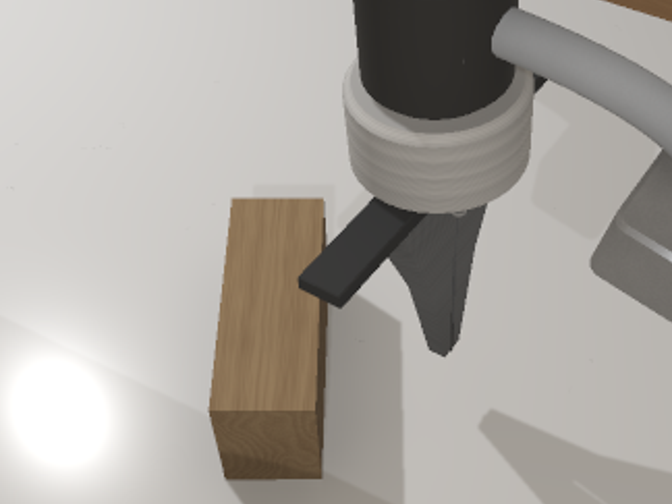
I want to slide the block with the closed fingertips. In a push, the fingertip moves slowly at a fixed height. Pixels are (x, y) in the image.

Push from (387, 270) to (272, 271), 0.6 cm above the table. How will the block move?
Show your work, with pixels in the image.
In the image, it goes mostly left.
The center of mass is at (275, 335). Projected to the push's height, it's at (279, 361).
The push's line passes above the center of mass.
Pushing left, above the center of mass, turns it counterclockwise.
Answer: It slides, and turns counterclockwise by about 30° (seen from above).
